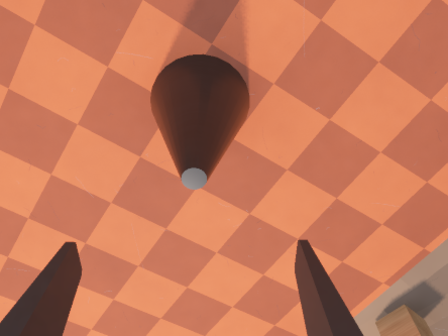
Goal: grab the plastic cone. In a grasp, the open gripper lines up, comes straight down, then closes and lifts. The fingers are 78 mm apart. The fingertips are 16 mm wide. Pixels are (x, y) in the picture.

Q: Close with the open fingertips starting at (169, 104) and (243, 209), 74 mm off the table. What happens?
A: It's held firmly, and lifts cleanly.
